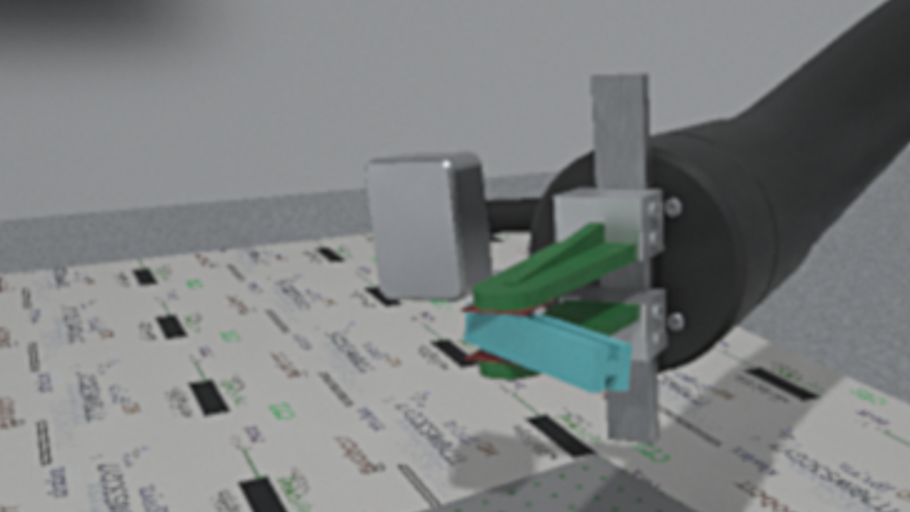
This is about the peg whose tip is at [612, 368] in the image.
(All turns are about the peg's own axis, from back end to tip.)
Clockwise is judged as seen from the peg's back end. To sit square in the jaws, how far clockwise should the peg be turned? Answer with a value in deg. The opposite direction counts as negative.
+10
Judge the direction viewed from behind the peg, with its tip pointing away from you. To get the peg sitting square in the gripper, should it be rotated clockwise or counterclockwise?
clockwise
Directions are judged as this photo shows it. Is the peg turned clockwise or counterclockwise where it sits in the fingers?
clockwise
